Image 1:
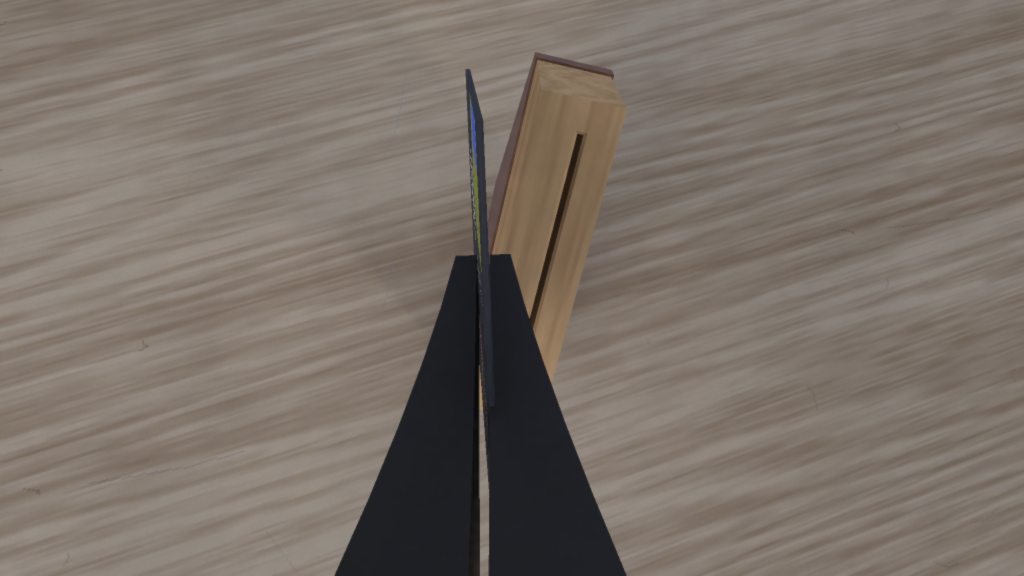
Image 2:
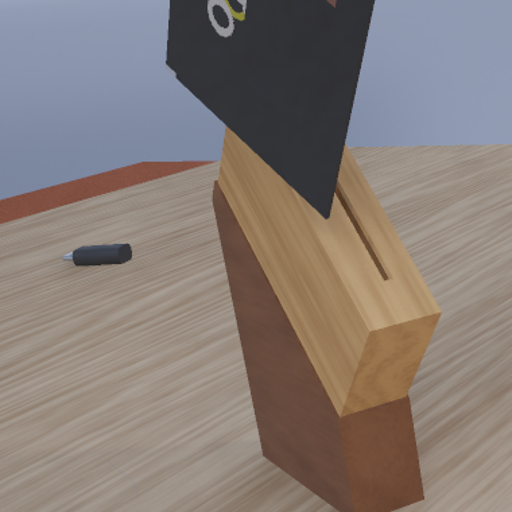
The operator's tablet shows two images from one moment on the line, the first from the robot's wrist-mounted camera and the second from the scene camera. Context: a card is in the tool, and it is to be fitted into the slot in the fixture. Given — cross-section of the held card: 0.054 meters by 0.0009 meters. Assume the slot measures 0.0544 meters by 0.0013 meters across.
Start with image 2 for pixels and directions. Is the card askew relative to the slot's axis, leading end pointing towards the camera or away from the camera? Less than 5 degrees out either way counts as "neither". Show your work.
Leading end at (245, 142)
30 mm back along its center line: (260, 23)
If it were straight, that would be at (262, 35)
The difference has a component of 12.3 px away from the camera
At about 3.48 px/mm, that's 12.3 / 3.48 = 3.5 mm
Its rear end leans asin(3.5 / 30) = 7° that way, so its leading end points towards the camera
=> towards

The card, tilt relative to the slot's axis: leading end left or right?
right

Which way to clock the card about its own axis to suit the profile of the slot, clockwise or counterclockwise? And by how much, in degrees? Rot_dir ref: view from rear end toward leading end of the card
clockwise, 15 degrees

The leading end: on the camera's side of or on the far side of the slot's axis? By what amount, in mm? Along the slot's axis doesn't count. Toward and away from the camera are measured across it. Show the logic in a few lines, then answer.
Image 2: leading end at (245, 142), slot at (334, 184)
Image 1: leading end at (473, 207), slot at (548, 258)
Let g be the gap along the axis, d the offset away from image 2's camera, and s the offset to the right in image 2
s ≈ -20.4 mm
In image 2 it looks 3.3 mm out along the axis: 0.68 g + 0.73 d + 0.04 s = 3.3
In image 1 it looks -11.3 mm out along the axis: 0.35 g - 0.59 d + 0.72 s = -11.3
Solving: g = 7.5 mm, d = -1.3 mm
=> camera's side, 1.3 mm
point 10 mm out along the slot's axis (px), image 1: (550, 276)
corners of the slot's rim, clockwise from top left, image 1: (576, 139), (582, 140), (523, 367), (517, 366)
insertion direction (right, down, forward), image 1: [0.00, -0.38, 0.92]
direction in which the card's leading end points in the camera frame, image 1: [-0.06, -0.28, 0.96]
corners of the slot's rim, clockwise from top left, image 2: (284, 99), (289, 99), (388, 274), (382, 275)
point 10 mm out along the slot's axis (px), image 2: (342, 154)
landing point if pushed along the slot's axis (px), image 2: (241, 165)
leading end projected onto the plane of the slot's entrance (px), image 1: (475, 196)

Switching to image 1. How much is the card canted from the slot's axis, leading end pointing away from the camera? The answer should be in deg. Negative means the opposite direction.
+6

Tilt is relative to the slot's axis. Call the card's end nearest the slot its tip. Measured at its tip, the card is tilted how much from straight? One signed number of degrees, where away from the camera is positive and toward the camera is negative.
+6°

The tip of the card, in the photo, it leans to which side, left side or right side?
left

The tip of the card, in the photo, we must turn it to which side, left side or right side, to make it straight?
right
